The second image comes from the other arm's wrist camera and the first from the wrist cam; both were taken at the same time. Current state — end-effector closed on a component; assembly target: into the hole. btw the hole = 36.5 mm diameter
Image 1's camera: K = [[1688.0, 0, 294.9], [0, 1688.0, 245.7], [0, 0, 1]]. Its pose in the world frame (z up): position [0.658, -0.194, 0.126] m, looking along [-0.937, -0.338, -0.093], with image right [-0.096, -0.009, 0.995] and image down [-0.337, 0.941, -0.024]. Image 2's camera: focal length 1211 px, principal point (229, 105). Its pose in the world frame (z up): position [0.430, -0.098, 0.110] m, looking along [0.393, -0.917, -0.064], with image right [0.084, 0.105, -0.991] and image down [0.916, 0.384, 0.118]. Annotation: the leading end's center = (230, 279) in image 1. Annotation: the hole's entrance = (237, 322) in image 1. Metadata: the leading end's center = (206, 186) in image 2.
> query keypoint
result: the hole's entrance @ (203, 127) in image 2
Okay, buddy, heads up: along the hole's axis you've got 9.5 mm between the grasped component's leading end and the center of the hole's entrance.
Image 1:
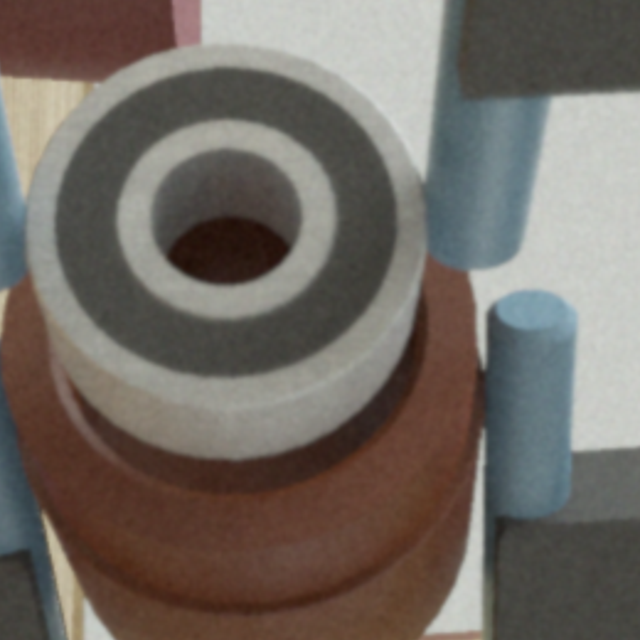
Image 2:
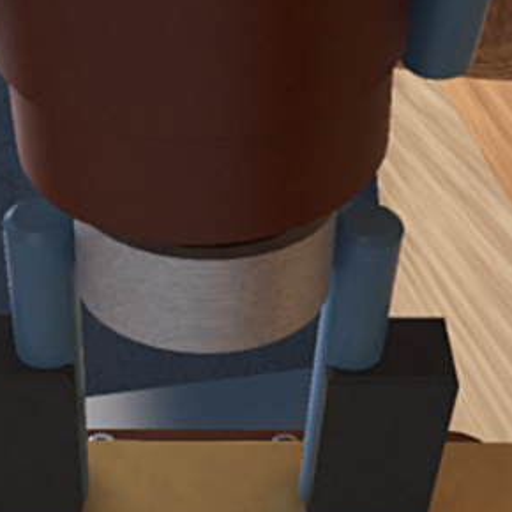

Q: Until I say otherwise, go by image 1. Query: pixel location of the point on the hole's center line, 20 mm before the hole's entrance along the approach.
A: (220, 222)
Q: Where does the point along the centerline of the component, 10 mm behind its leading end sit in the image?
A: (227, 236)
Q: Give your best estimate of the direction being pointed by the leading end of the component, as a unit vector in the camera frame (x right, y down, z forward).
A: [-0.01, 0.41, 0.91]
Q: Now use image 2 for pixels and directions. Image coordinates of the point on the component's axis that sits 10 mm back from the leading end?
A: (204, 247)
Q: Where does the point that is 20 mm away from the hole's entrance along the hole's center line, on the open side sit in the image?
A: (208, 244)
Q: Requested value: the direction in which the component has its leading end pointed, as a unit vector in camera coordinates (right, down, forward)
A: [0.03, -0.89, -0.45]
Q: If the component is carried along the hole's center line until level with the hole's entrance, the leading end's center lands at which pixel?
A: (203, 128)
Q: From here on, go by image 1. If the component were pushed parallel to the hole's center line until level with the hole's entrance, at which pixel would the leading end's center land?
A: (237, 324)
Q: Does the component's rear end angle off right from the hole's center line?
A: yes
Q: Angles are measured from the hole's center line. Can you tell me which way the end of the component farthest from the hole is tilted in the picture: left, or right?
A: Right
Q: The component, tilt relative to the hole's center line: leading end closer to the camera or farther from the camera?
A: farther
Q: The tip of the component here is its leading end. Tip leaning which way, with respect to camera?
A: Away from the camera.
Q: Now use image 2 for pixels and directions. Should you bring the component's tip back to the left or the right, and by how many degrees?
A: The left, 3°
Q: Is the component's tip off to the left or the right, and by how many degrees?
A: The right, 3°
